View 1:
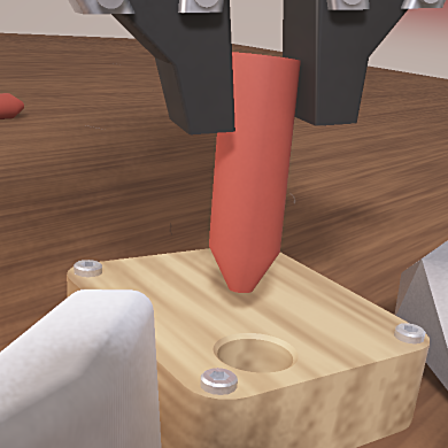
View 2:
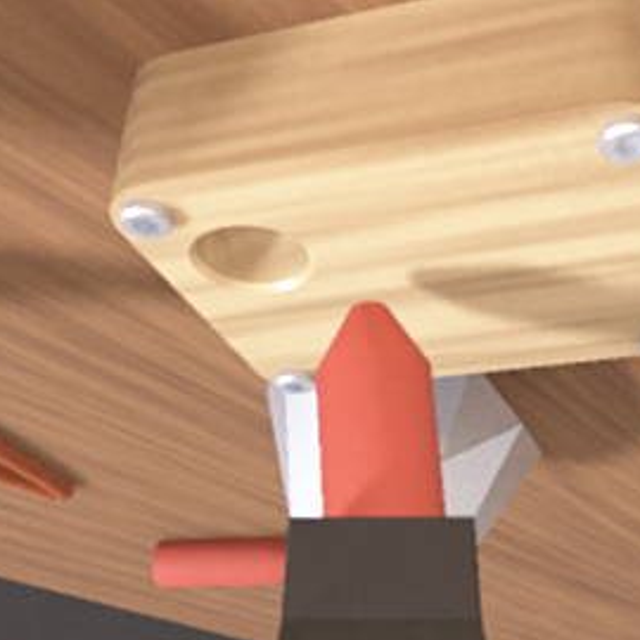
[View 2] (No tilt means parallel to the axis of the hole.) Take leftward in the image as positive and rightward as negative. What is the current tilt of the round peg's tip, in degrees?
6°
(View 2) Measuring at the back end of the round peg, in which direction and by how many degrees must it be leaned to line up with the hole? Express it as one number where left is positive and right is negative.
+6°
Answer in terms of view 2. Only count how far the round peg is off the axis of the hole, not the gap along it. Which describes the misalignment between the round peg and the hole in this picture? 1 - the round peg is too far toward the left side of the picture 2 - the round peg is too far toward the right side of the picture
2
